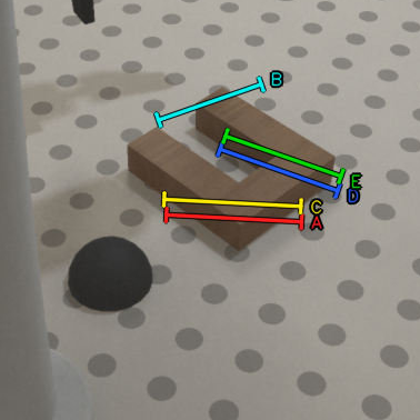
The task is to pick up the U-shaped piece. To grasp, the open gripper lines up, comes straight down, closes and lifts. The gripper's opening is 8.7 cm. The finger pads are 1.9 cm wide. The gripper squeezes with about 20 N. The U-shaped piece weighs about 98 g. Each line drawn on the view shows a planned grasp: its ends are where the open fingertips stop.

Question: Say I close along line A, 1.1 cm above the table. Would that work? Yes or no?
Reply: No
